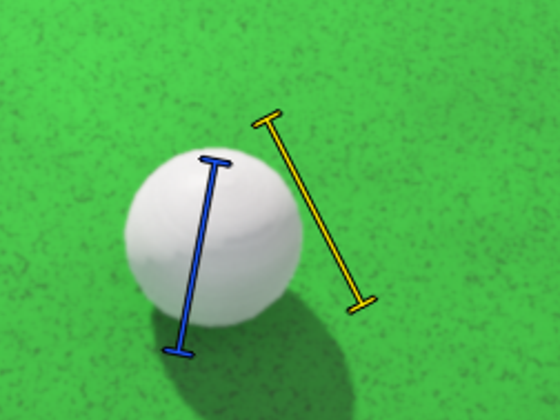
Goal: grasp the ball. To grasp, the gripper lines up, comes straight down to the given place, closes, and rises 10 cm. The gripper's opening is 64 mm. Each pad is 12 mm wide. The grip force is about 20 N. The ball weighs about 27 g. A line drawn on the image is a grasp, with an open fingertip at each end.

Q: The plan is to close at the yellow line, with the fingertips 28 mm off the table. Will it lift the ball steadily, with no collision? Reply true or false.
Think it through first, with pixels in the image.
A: Open fingertips: [266, 119] and [362, 304]
Way in: clear.
The fingers overlap it by 5 mm from their tips.
They only catch its edge, so the first finger pushes it aside.
Answer: false
